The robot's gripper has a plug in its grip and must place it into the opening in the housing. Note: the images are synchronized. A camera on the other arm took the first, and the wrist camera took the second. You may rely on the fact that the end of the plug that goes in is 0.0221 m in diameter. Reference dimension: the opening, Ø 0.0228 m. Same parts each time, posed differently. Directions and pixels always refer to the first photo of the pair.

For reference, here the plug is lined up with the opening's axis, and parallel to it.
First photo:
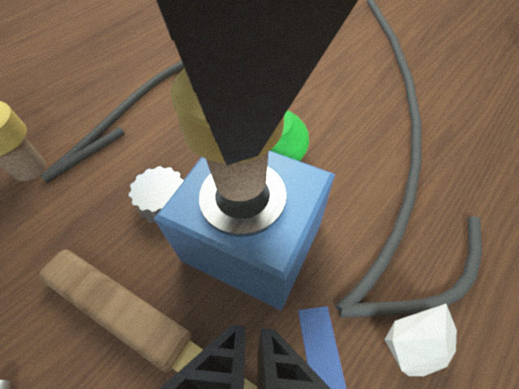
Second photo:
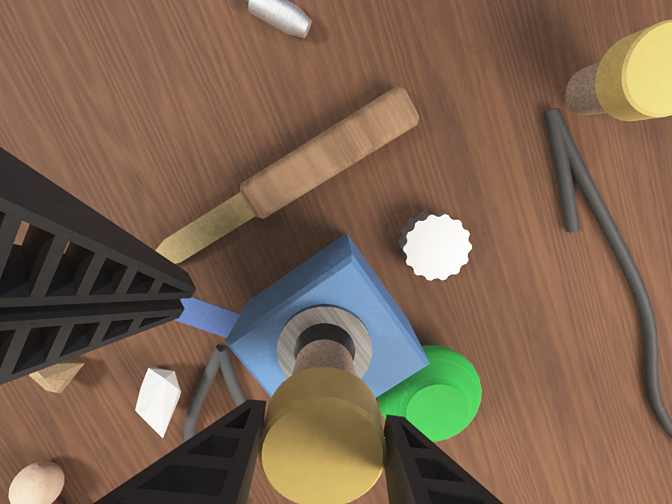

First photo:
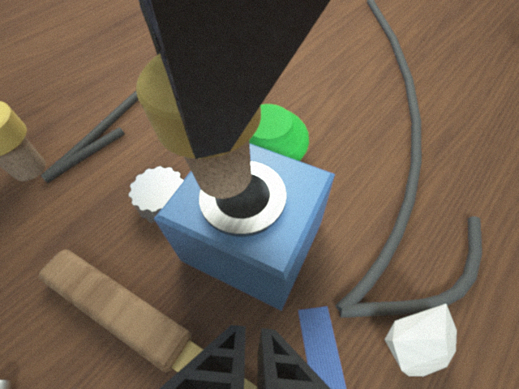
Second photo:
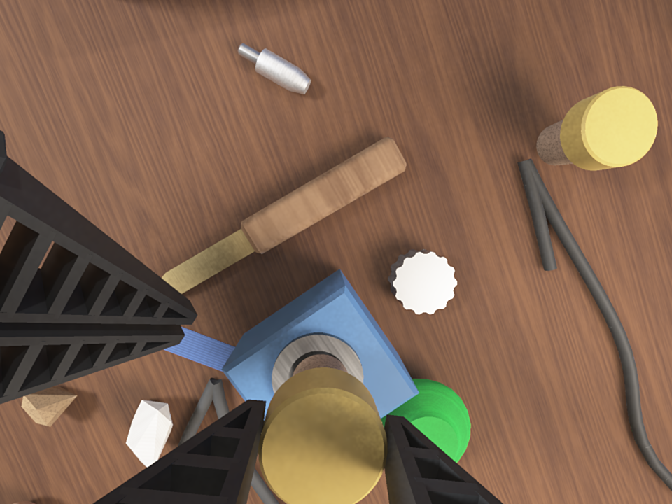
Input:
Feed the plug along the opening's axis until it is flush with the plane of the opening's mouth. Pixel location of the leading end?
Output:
(229, 198)

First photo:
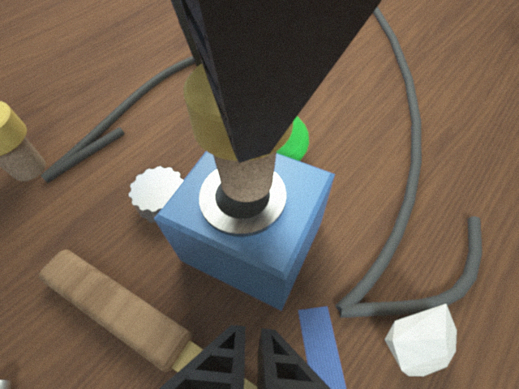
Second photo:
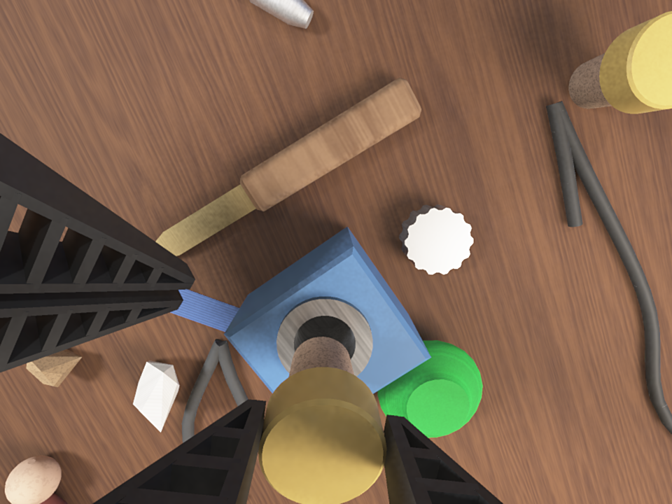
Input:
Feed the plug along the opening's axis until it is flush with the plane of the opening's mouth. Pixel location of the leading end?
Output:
(248, 194)

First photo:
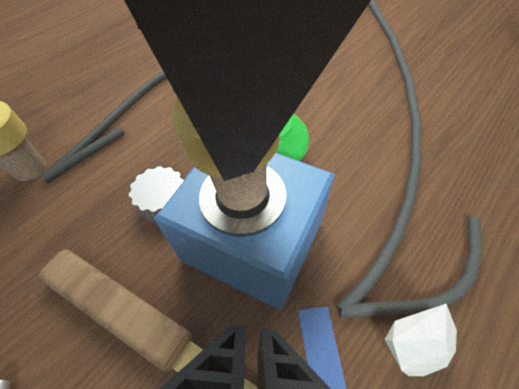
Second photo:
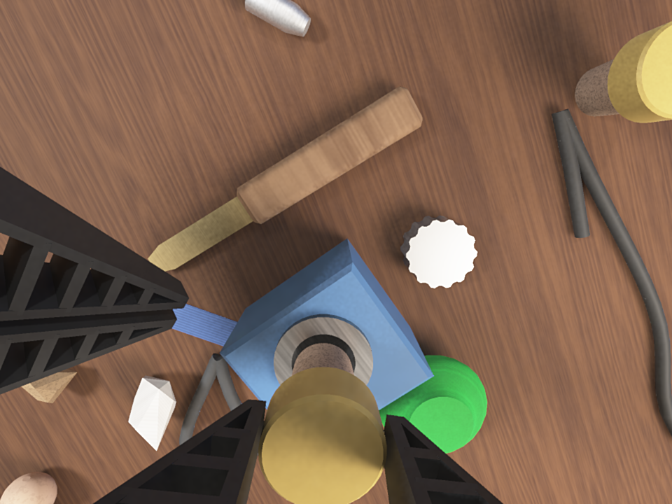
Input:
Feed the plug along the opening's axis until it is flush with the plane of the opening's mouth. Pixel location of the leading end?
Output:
(242, 194)

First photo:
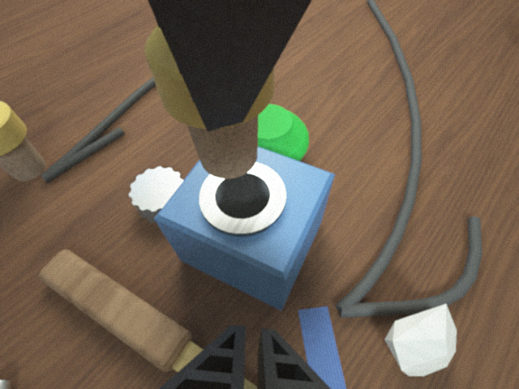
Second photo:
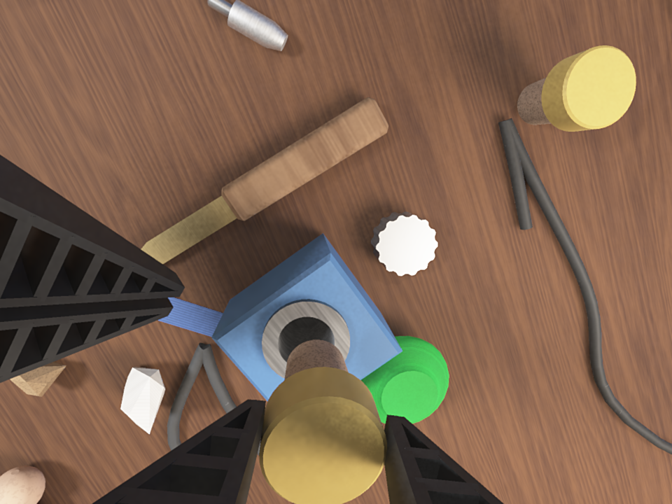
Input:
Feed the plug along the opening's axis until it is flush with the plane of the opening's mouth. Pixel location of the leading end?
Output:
(235, 192)
